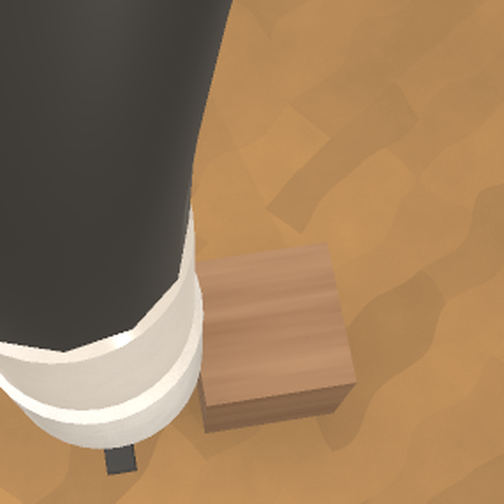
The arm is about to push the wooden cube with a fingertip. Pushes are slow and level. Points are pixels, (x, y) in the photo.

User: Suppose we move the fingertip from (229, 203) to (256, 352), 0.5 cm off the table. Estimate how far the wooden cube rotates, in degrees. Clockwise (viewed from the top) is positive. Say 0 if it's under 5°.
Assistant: 0
